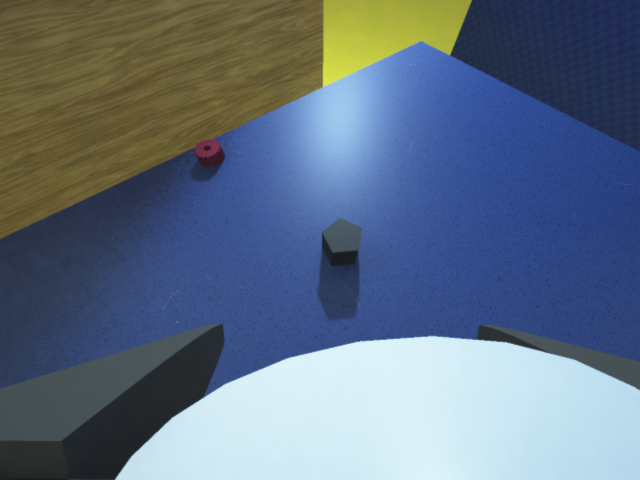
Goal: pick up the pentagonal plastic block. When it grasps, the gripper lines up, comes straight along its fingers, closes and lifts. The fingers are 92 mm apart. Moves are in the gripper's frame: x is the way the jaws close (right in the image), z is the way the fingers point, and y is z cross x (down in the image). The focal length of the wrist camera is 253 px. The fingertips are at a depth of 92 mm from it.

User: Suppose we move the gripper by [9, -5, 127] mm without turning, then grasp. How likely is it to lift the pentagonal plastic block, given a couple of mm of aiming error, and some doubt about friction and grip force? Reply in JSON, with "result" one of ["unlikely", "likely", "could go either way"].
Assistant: {"result": "could go either way"}

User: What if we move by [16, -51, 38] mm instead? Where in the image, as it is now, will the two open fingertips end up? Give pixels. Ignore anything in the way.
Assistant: [279, 191] and [475, 190]

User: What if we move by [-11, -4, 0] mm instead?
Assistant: [192, 324] and [447, 325]

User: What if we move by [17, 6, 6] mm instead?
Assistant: [273, 339] and [509, 341]

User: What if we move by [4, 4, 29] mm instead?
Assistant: [255, 307] and [447, 307]

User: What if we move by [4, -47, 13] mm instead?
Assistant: [238, 203] and [483, 203]

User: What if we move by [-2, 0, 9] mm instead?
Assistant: [227, 321] and [459, 322]
